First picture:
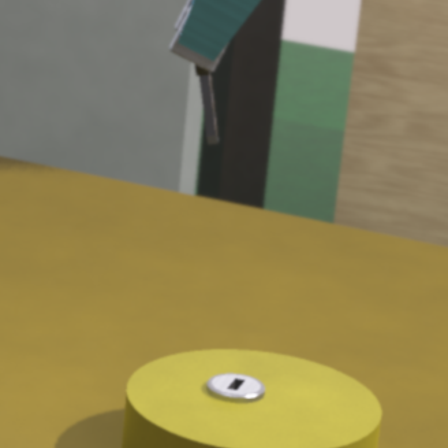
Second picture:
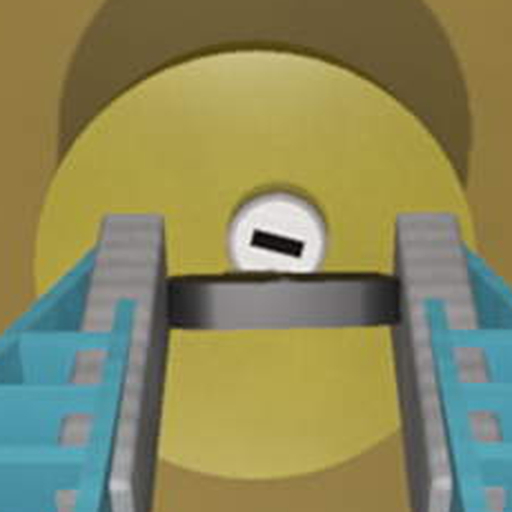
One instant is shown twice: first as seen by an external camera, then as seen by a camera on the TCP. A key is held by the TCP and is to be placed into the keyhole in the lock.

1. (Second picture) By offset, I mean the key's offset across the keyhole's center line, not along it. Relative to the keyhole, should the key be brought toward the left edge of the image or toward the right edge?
It should be brought toward the right edge.

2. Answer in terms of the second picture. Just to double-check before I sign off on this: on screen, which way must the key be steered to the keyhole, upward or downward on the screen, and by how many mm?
Downward, 14 mm

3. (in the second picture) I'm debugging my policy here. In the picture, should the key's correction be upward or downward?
Downward

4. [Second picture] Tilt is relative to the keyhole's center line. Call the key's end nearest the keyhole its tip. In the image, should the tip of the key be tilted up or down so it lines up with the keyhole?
up

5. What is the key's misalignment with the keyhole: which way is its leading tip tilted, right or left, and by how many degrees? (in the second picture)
Left, 3 degrees

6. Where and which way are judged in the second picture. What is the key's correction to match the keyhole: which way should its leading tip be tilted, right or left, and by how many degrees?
Right, 3 degrees

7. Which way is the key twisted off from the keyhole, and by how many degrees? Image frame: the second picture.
Counterclockwise, 16°

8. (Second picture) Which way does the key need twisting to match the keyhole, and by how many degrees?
Clockwise, 16°
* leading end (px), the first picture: (213, 143)
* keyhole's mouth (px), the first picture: (236, 384)
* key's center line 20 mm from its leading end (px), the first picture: (204, 73)
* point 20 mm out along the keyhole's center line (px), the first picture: (242, 322)
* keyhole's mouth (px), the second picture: (277, 243)
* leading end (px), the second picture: (262, 281)
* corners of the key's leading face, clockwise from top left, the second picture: (250, 269), (273, 268), (274, 293), (250, 293)
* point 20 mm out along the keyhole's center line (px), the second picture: (279, 274)
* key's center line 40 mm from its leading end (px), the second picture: (288, 305)
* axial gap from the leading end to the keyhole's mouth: 74 mm
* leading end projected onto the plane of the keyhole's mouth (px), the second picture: (259, 163)
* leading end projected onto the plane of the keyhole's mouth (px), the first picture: (189, 383)

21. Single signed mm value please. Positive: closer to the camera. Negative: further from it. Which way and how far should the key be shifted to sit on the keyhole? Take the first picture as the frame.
-3

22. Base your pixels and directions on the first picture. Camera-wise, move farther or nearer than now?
Farther
